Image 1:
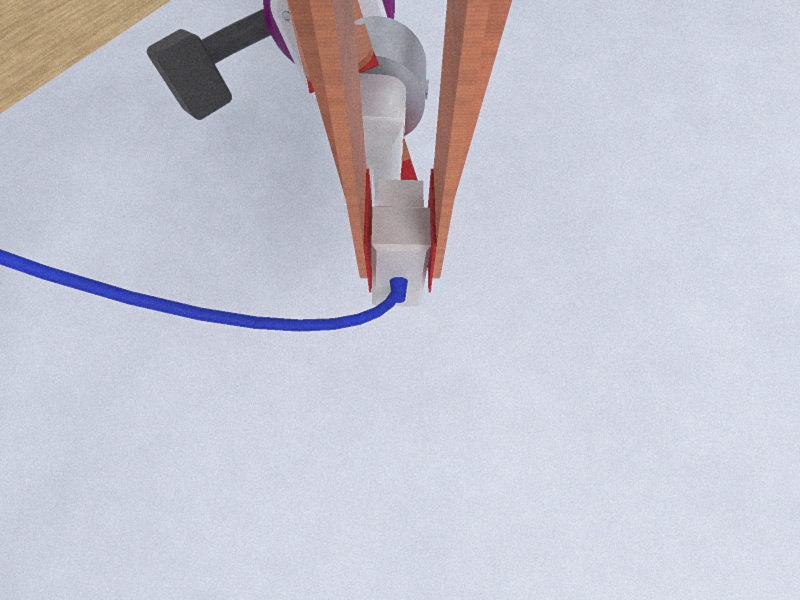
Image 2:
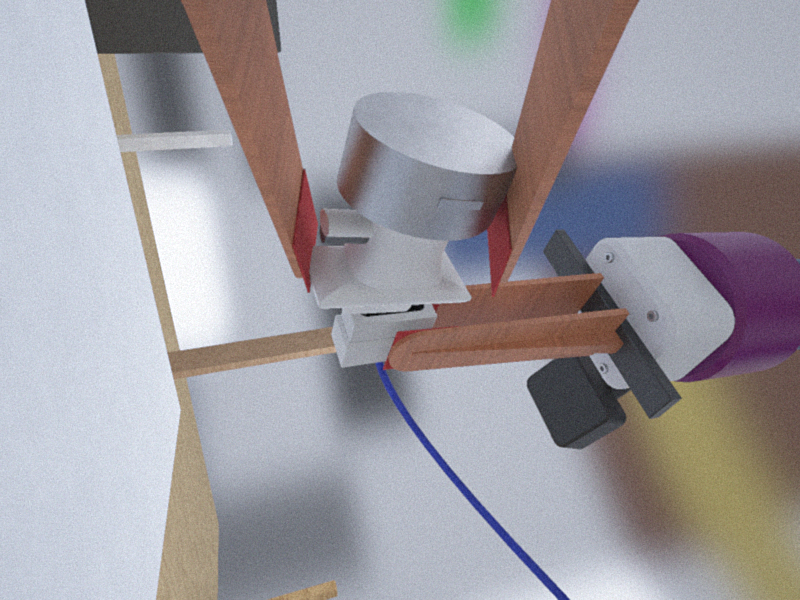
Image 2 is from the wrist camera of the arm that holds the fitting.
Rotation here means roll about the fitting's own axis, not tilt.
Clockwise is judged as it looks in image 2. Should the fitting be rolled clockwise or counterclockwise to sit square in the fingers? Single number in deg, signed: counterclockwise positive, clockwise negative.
-21
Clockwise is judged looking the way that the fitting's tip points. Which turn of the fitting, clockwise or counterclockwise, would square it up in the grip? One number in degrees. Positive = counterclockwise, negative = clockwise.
-21
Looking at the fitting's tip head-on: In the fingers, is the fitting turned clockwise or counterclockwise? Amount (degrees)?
21 deg clockwise
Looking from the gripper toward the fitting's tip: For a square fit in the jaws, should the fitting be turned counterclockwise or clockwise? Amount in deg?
21 deg clockwise
